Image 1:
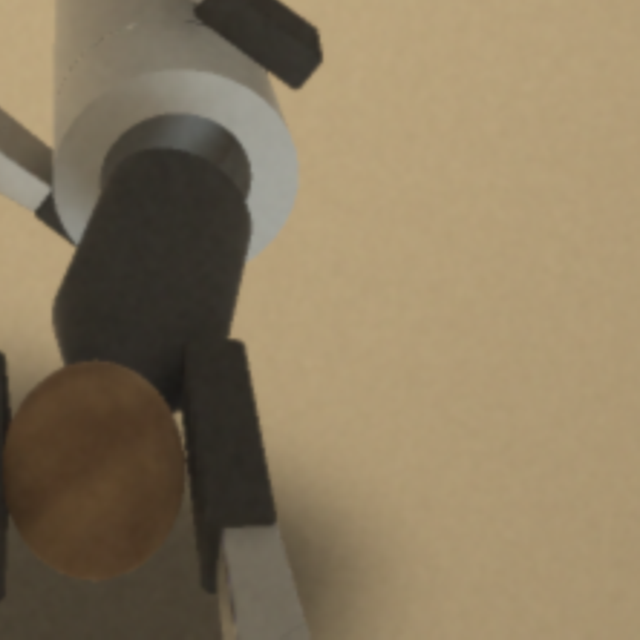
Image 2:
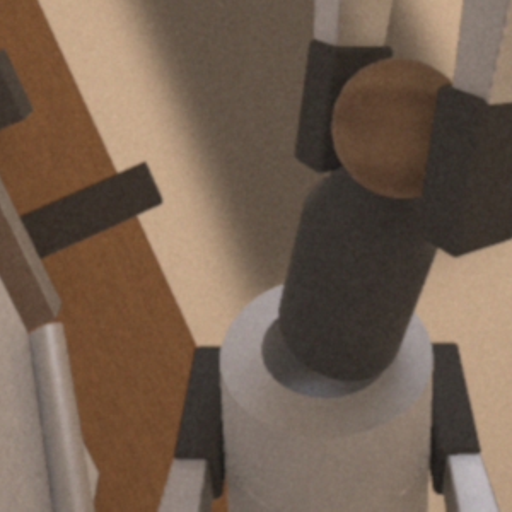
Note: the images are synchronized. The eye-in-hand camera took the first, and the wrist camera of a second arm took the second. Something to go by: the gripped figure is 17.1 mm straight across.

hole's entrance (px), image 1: [175, 180]
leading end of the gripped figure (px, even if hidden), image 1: [176, 211]
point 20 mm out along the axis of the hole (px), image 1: [197, 308]
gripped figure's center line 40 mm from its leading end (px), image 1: [68, 542]
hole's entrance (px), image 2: [326, 344]
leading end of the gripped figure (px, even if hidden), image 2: [339, 320]
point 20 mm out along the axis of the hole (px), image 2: [324, 208]
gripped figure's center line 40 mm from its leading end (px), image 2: [415, 74]
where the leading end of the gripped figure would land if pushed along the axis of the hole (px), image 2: [340, 337]
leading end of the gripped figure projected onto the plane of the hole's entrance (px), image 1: [173, 197]
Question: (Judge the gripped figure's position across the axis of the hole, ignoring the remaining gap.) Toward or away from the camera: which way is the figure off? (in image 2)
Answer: Away from the camera
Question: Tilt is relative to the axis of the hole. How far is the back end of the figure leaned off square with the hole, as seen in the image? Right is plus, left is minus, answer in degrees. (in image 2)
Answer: 11.8°
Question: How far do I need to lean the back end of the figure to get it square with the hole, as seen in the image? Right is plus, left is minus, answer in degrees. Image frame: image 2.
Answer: -11.8°
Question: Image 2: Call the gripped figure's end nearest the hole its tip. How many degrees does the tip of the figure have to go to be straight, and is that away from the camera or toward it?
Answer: 13.8°, toward the camera
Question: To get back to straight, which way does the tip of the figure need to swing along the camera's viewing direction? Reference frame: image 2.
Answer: Toward the camera
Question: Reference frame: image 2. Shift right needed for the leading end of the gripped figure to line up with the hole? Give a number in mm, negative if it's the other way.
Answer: -1.9
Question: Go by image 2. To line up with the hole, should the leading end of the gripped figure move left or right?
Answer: left
